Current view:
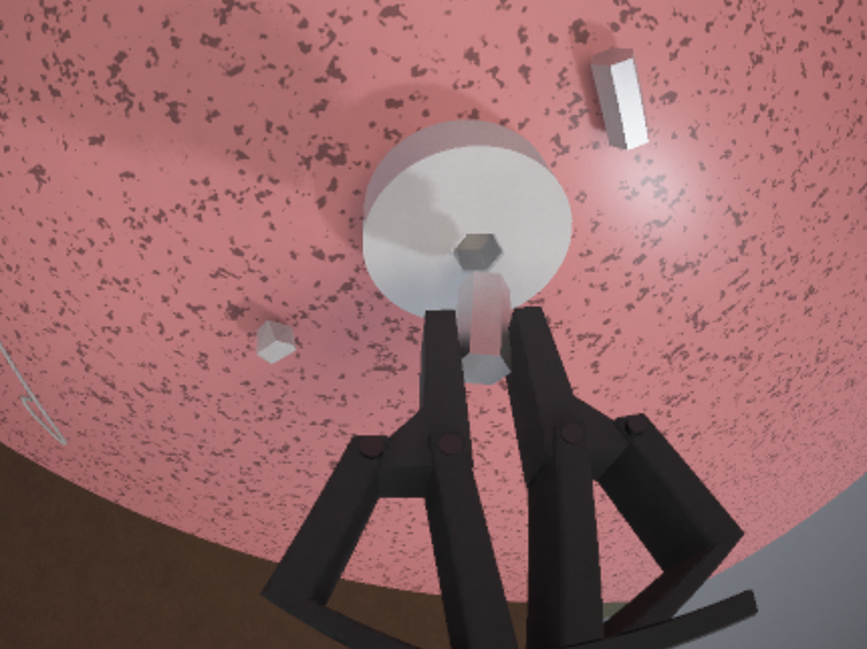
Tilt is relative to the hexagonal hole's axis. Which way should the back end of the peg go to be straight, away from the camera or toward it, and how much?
Toward the camera, 2.8 degrees.

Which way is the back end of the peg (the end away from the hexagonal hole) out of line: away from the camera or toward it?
Away from the camera

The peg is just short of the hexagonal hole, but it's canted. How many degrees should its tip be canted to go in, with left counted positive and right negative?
+11.9°

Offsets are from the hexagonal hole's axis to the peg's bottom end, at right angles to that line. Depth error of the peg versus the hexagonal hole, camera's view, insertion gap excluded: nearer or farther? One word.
farther

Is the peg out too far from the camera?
Yes

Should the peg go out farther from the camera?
No
